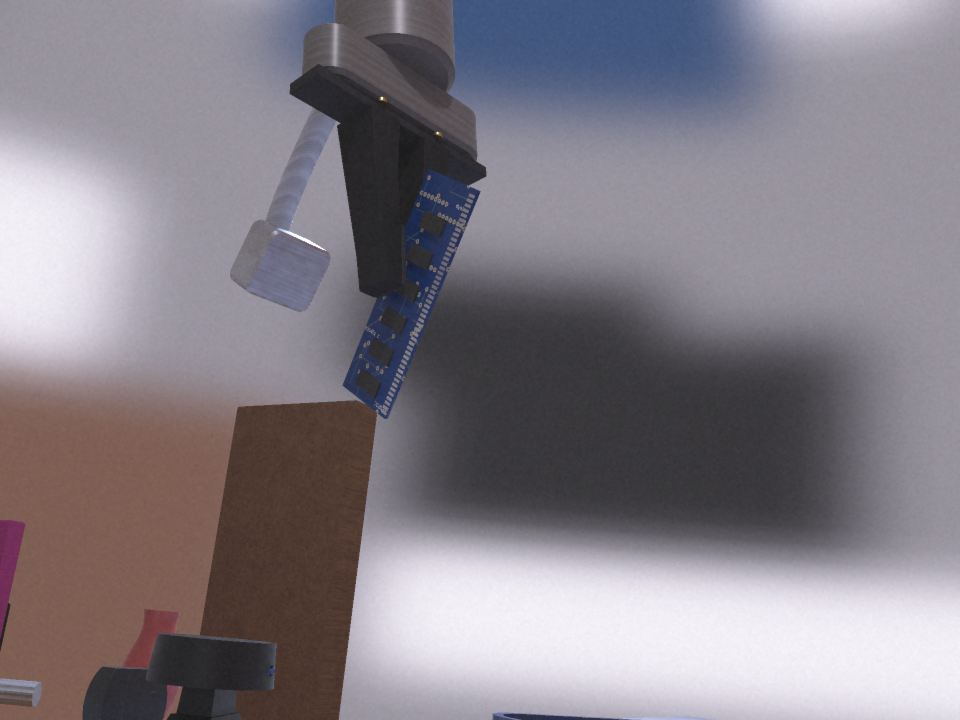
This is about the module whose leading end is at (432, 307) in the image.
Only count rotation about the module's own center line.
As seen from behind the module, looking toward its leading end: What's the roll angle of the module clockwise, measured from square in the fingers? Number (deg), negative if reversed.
6
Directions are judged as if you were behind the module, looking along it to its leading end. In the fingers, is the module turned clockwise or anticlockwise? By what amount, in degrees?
Clockwise, 6 degrees
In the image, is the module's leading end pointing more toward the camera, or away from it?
Toward
